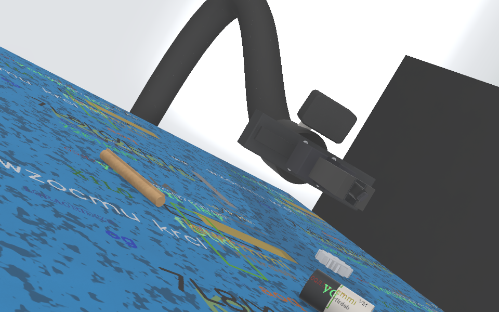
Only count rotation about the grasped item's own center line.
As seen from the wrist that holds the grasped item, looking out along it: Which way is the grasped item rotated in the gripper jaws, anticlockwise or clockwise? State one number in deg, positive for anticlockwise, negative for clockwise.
22
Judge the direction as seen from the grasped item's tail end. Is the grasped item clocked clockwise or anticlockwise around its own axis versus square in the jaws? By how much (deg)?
anticlockwise, 22 degrees
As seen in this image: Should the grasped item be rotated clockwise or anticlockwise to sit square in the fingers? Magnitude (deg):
anticlockwise, 22 degrees
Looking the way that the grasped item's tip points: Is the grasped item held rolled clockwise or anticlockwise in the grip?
anticlockwise
